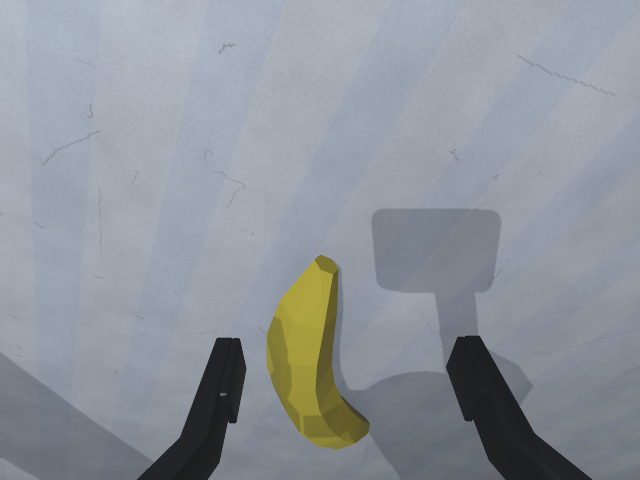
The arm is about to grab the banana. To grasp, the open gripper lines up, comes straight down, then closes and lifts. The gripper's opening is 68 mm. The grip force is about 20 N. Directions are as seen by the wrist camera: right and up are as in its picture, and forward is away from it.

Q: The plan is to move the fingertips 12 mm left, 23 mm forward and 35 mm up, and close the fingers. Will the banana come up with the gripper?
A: No

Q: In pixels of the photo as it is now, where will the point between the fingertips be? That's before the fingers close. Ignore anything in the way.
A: (313, 245)

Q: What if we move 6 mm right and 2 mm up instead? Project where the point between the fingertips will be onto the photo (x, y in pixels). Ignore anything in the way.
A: (366, 347)

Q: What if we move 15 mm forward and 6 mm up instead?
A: (344, 321)

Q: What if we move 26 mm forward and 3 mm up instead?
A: (342, 322)
